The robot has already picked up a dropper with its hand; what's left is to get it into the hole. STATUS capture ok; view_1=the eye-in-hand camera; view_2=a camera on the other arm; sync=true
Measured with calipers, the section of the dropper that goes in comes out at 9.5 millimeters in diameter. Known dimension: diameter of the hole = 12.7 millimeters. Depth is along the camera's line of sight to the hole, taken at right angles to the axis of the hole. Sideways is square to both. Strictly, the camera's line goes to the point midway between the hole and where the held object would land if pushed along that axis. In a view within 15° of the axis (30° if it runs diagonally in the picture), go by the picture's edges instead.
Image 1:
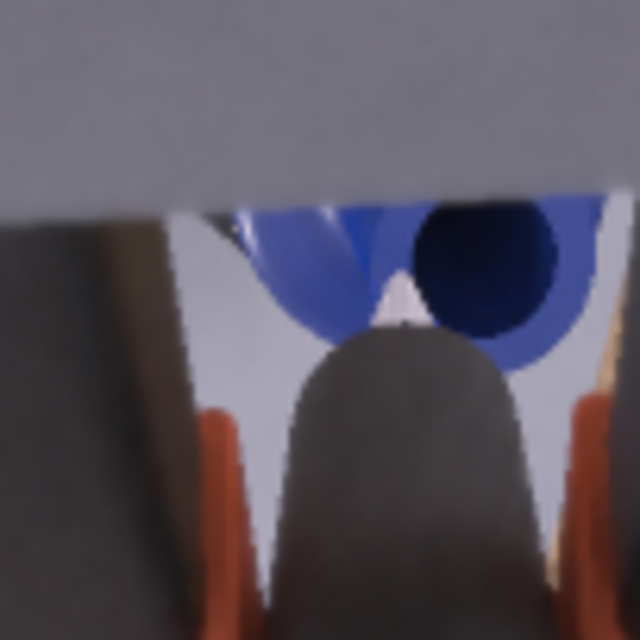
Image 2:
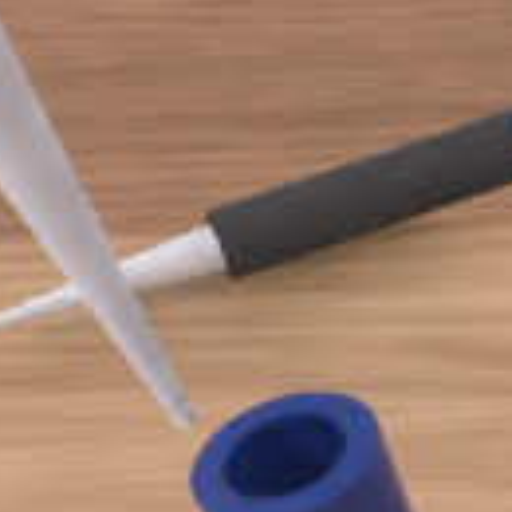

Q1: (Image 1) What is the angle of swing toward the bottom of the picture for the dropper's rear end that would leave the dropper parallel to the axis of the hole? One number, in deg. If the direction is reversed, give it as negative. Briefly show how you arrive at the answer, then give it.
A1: Tip at (401, 283)
50 mm back along its center line: (404, 433)
If it were straight, that would be at (471, 431)
The difference has a component of 2.0 px toward the bottom of the picture
At about 15.45 px/mm, that's 2.0 / 15.45 = 0.1 mm
Its rear end leans asin(0.1 / 50) = 0° that way
Answer: 0

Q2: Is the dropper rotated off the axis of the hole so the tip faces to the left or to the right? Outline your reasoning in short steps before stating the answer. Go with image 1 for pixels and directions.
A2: Tip at (401, 283)
50 mm back along its center line: (404, 433)
If it were straight, that would be at (471, 431)
The difference has a component of 66.7 px to the left
At about 15.16 px/mm, that's 66.7 / 15.16 = 4.4 mm
Its rear end leans asin(4.4 / 50) = 5° that way, so its tip points to the right
Answer: Right

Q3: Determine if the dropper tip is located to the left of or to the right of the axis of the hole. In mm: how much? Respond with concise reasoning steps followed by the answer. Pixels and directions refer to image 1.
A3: Tip at (401, 283), hole at (483, 262)
Gap along the axis ≈ 6.0 mm
Pushed straight in, it lands at (394, 270)
Its miss has a component of 89.0 px to the left
Scale that way ≈ 11.6 px/mm
Offset = 89.0 / 11.6 = 7.7 mm
Answer: Left, 7.7 mm
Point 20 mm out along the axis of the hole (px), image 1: (515, 309)
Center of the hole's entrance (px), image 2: (284, 455)
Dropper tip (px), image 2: (186, 421)
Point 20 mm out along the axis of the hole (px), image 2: (207, 284)
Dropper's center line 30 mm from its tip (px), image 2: (18, 147)
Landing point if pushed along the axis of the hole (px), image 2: (210, 468)
